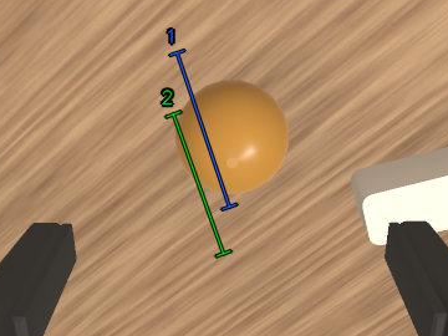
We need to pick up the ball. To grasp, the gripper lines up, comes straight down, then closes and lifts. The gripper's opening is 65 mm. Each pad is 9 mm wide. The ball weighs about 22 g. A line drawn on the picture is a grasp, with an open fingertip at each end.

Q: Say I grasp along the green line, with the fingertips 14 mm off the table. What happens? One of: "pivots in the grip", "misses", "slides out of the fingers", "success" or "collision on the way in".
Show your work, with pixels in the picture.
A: Open fingertips: (173, 114) and (223, 253)
Way in: a finger hits the ball at (181, 126).
Answer: collision on the way in
